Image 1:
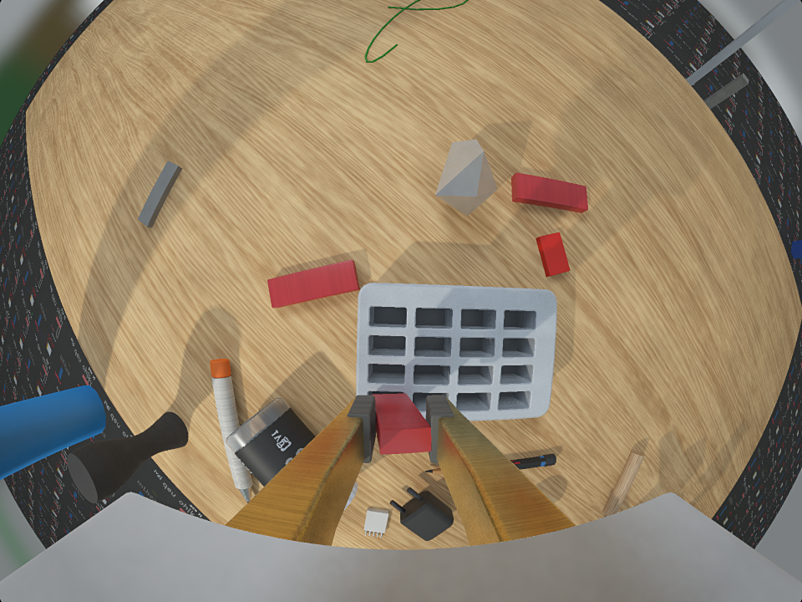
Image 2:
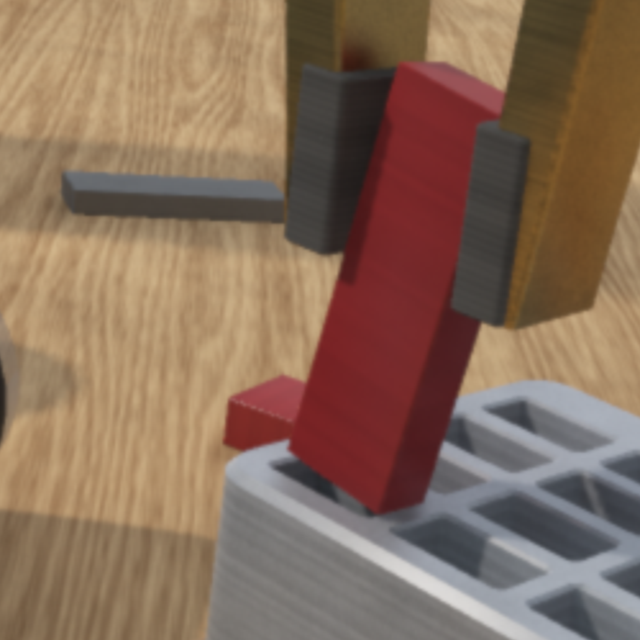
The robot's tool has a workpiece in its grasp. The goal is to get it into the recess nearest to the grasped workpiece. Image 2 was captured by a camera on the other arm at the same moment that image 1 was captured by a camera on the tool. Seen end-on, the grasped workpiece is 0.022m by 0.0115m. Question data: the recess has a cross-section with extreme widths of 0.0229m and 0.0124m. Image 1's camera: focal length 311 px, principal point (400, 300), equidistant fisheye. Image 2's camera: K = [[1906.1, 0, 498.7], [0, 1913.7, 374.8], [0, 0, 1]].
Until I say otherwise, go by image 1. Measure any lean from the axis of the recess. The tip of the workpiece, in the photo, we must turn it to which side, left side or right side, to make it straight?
right
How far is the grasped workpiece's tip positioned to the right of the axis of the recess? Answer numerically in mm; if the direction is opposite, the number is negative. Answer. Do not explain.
2.3
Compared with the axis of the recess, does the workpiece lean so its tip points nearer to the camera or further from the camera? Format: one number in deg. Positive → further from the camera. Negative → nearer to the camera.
4
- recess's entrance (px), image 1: (385, 401)
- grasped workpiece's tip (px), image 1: (389, 402)
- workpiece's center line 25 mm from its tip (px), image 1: (394, 413)
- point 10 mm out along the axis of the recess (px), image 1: (385, 406)
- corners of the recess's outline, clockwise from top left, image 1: (367, 391), (404, 392), (403, 411), (367, 409)
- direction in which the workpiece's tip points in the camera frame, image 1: [-0.14, 0.07, 0.99]
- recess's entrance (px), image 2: (343, 482)
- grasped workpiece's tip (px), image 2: (354, 476)
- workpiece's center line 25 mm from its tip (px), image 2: (396, 340)
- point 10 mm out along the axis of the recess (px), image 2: (351, 425)
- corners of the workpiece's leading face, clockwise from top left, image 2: (284, 450), (332, 439), (425, 504), (378, 516)
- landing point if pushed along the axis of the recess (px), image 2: (353, 487)
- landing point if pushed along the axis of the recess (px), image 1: (389, 401)
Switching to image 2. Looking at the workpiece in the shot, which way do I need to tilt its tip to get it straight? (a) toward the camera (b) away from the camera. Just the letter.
a
